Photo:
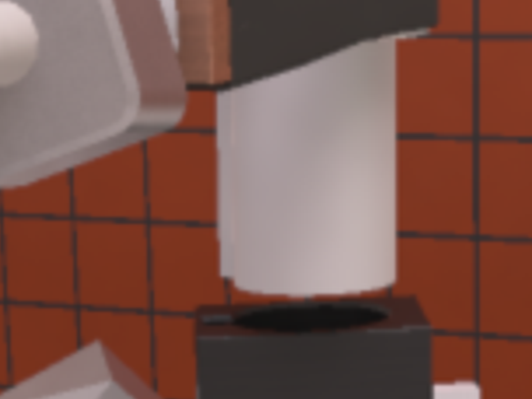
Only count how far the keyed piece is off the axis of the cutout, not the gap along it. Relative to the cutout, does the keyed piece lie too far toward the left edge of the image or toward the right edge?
It lies too far toward the right edge.
